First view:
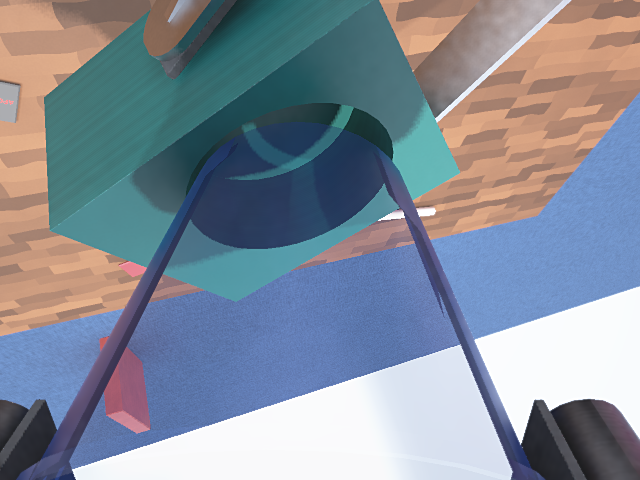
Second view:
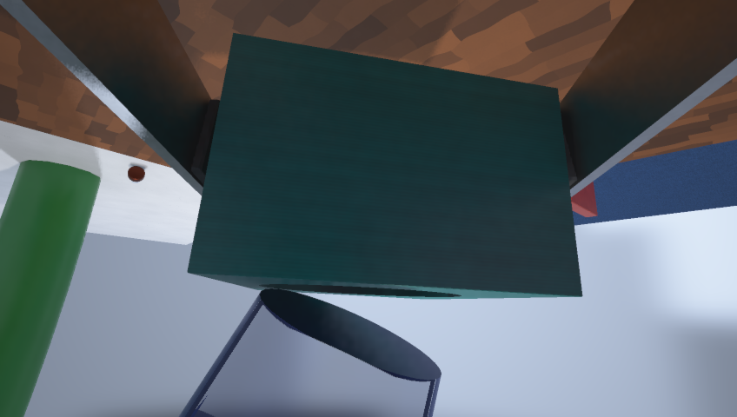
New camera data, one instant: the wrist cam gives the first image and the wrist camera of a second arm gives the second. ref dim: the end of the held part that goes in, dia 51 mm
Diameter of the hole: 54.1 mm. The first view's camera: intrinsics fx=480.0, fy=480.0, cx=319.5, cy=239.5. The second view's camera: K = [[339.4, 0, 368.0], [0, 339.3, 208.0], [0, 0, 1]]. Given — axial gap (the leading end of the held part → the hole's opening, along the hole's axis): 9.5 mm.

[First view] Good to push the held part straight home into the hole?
Not yet. Tilt the held part's rear end 16° to the right and 15° away from the viewer, pivoting on its leading end. Move the held part 2.1 mm away from the viewer. Then slide it straight in.
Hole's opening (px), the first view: (294, 187)
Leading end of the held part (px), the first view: (301, 213)
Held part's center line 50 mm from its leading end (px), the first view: (293, 417)
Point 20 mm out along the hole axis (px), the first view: (318, 252)
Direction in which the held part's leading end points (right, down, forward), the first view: [0.00, -0.73, 0.69]
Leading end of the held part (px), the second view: (350, 327)
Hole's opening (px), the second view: (360, 291)
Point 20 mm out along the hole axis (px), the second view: (356, 370)
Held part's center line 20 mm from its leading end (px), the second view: (319, 401)
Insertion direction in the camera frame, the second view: [0.05, -0.96, 0.27]
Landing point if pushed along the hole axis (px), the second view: (352, 291)
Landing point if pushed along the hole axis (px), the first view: (290, 183)
